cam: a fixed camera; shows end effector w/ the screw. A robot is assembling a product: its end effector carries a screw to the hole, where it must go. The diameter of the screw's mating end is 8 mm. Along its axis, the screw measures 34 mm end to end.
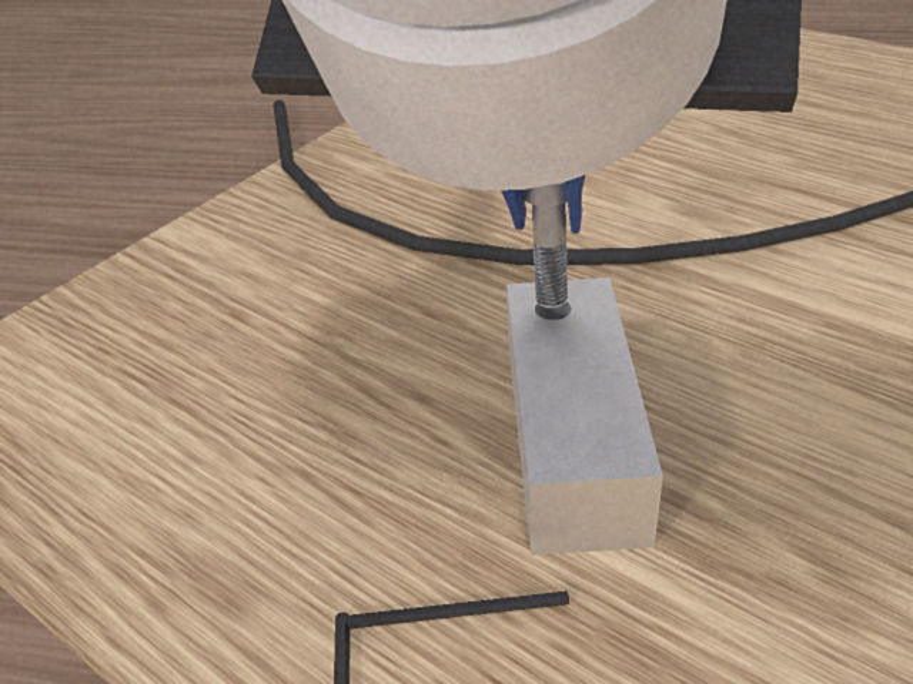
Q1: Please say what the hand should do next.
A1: Tilt the screw's upper end 4.1° nearer to the camera, pivoting on its lower end. Shift the screw 1 mm nearer to the camera. Then guide it straight in.
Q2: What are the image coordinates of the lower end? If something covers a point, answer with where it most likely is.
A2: (551, 299)
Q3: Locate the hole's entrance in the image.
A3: (552, 308)
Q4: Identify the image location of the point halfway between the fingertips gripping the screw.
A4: (548, 221)
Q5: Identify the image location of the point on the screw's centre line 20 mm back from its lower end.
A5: (549, 227)
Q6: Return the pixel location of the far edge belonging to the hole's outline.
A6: (552, 298)
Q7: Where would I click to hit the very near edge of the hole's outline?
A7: (552, 320)
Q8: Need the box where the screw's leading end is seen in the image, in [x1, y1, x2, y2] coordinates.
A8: [536, 291, 567, 308]
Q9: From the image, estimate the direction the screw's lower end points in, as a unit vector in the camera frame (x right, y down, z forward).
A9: [0.09, 0.81, 0.58]
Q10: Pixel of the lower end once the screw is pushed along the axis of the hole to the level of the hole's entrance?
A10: (551, 306)
